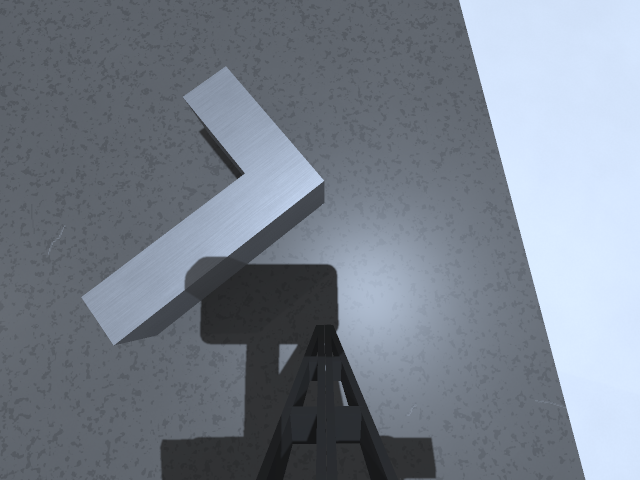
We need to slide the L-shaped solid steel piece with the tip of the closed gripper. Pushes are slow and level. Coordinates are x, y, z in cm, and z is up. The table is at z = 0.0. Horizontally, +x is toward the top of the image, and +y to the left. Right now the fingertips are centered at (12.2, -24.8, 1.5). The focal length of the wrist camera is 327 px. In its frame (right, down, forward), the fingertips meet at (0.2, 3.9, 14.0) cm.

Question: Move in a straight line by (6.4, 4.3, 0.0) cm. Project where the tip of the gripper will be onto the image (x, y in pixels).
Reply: (231, 186)

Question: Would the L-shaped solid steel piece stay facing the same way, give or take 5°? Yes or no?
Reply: No
